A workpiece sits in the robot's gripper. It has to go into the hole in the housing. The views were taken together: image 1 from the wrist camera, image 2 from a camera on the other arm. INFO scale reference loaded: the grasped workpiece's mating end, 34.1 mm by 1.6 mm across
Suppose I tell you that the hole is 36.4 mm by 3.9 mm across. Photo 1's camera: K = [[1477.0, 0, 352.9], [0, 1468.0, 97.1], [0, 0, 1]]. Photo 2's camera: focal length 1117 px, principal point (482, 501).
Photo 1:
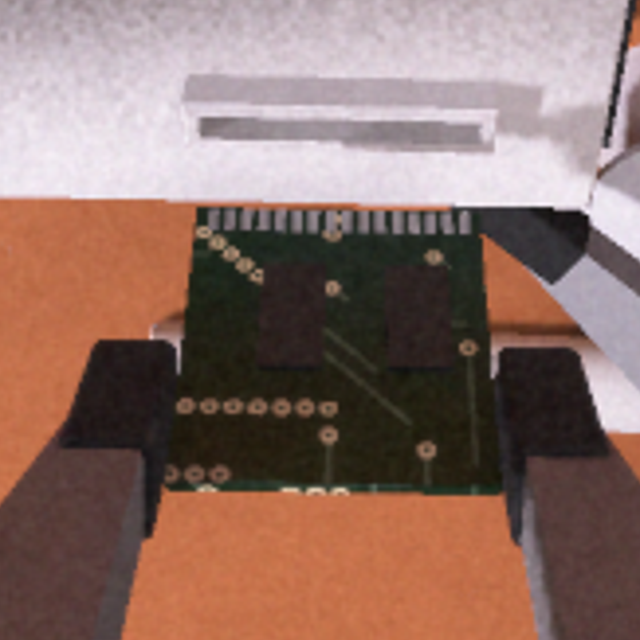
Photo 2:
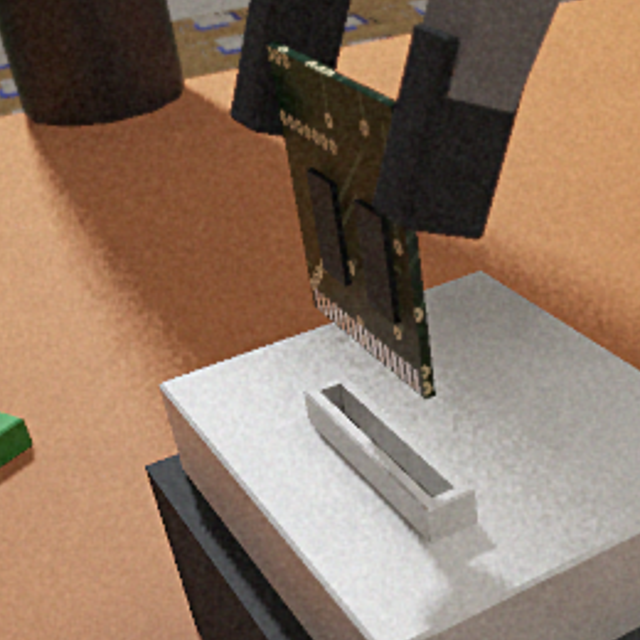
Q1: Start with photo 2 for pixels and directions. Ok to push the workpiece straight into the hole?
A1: Yes. It's lined up and straight, so guide it straight in.
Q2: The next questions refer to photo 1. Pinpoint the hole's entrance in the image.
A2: (340, 130)
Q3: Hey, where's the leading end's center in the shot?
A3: (338, 212)
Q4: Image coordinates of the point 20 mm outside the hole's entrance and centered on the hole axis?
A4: (337, 244)
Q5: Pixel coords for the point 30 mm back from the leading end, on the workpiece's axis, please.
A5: (335, 415)
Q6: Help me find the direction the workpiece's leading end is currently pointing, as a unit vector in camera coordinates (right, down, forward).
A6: [0.00, -0.66, 0.75]
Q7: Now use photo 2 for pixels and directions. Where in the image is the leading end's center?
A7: (370, 349)
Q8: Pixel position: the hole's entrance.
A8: (382, 436)
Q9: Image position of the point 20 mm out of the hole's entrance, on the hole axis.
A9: (364, 319)
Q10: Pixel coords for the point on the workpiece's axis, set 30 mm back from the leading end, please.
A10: (340, 144)
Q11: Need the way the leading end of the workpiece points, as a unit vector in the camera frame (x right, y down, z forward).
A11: [0.07, 0.79, 0.61]
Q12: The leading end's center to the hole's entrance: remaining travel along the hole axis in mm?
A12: 15.1 mm
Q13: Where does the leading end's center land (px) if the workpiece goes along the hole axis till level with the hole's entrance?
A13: (384, 435)
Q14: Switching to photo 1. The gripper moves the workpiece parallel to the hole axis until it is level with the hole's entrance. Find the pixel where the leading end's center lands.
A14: (340, 129)
